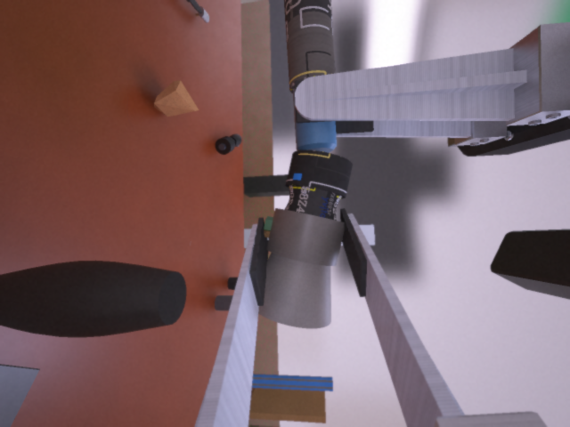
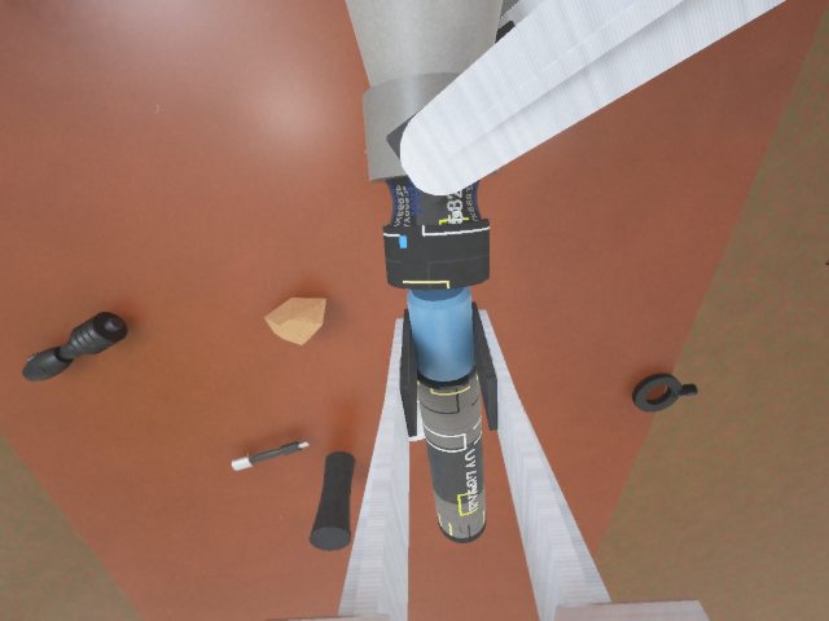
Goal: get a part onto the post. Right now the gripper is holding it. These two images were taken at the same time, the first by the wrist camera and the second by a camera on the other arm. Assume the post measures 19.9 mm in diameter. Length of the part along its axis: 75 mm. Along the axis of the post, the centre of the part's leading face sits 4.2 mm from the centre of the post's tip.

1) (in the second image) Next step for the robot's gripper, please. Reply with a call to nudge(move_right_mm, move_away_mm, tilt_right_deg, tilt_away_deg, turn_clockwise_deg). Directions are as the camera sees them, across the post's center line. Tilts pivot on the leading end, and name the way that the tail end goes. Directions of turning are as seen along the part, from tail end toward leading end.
nudge(-0.3, 2.4, -3, -16, 0)
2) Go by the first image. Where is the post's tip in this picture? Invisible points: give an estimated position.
(316, 151)
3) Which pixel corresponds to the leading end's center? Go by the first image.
(322, 159)
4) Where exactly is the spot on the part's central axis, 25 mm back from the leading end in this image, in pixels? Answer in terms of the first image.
(311, 208)
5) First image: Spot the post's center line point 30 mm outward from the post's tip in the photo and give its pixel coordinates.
(320, 211)
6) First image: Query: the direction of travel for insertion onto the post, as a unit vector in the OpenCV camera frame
[-0.07, -1.00, -0.03]
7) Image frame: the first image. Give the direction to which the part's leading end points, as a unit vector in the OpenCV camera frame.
[0.21, -0.98, 0.01]
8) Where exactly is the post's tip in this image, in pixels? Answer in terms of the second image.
(437, 287)
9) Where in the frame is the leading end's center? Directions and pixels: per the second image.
(438, 279)
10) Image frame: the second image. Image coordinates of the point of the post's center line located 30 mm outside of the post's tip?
(427, 189)
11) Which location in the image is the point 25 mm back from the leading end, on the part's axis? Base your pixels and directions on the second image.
(433, 190)
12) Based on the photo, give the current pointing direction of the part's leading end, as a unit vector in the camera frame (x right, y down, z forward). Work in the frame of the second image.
[0.06, 0.96, 0.27]
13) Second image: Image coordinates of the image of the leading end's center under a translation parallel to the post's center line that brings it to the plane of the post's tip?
(439, 291)
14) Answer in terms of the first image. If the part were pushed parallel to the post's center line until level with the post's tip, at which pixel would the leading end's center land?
(321, 151)
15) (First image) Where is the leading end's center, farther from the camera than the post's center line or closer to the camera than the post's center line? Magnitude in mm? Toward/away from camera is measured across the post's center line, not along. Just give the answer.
0 mm
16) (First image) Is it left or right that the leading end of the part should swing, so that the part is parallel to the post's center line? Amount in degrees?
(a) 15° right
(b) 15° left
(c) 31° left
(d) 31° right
b
